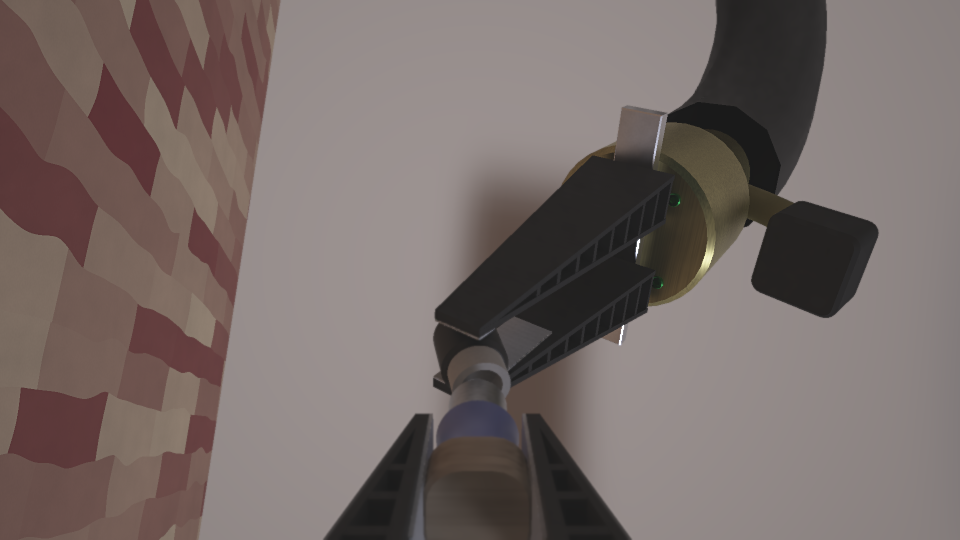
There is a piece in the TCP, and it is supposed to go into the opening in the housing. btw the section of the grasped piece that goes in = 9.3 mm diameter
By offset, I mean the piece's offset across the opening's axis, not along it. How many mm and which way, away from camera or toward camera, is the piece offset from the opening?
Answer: 0.8 mm toward the camera.
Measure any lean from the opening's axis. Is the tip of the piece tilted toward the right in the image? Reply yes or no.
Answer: yes
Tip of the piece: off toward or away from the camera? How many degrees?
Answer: Away, 19°
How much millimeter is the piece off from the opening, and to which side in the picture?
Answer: 1.6 mm to the left
